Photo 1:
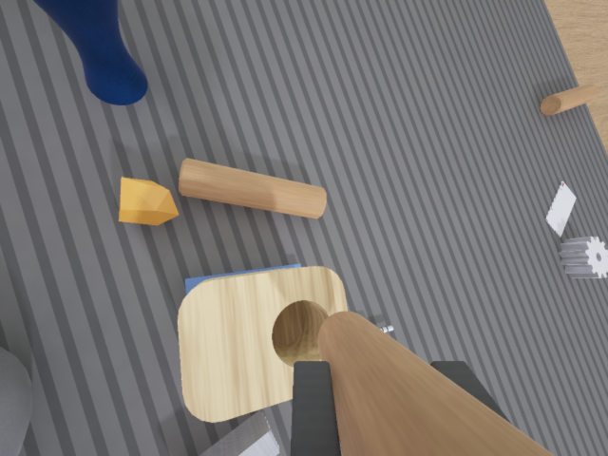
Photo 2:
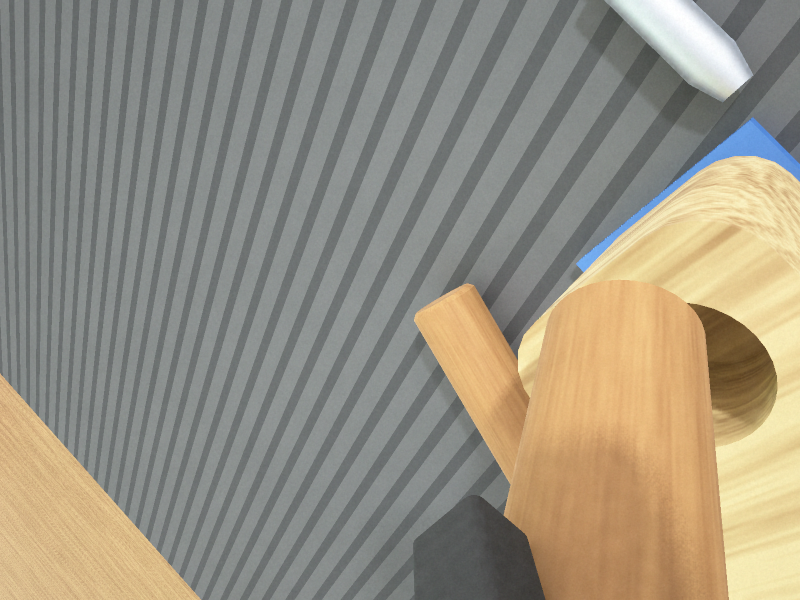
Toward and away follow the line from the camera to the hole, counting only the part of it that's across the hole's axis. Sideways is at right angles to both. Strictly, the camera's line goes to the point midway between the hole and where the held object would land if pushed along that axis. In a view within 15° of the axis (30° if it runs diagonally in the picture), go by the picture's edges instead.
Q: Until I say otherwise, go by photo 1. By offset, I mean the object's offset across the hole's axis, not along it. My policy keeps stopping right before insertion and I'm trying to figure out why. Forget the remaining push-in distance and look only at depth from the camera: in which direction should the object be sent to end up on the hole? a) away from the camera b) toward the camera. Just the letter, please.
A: b
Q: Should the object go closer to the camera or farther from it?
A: Closer
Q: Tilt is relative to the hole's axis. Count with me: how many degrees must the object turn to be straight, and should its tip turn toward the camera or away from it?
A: 16.8 degrees, toward the camera.
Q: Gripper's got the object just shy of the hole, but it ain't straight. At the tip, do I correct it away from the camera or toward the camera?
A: Toward
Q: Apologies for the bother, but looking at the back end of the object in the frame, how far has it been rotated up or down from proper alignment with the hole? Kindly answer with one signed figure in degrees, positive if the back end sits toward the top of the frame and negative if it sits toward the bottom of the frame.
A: -9.5°
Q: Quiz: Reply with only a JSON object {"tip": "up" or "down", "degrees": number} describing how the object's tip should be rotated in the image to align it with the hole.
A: {"tip": "down", "degrees": 9.5}
